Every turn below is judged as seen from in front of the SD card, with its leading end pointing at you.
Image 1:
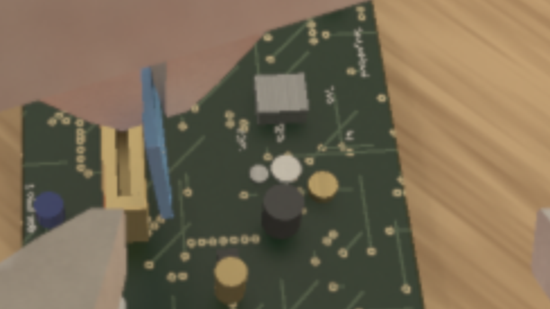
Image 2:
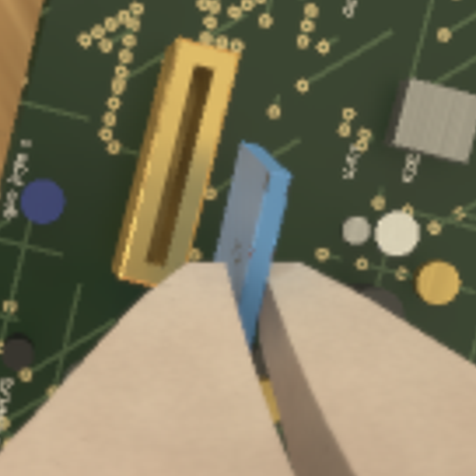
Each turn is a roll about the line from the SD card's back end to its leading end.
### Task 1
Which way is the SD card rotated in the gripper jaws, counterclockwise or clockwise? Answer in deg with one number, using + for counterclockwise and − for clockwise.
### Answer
11.5
